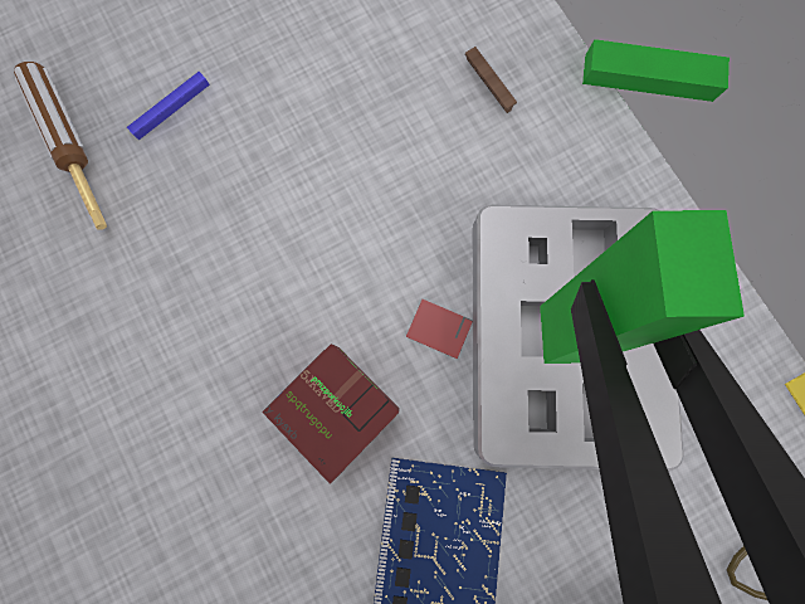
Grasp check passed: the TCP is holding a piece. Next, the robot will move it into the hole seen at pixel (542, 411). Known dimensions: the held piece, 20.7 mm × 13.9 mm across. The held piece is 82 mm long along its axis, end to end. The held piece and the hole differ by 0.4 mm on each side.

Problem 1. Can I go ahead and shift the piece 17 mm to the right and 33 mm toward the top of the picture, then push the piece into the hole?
No. That move goes the wrong way. Tilt the piece's rear end 4 deg toward the bottom of the picture, pivoting on its tip. Shift the piece 17 mm to the right and 33 mm toward the bottom of the picture. Then slide it straight in.

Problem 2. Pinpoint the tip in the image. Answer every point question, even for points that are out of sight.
x=561, y=334

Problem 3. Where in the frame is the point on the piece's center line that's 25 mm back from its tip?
x=586, y=320

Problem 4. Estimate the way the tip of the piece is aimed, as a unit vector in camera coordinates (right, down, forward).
[0.02, 0.23, 0.97]

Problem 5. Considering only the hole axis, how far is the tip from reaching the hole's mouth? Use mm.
85 mm

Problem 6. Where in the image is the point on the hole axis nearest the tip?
x=615, y=429

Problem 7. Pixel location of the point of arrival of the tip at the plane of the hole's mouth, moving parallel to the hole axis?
x=508, y=348
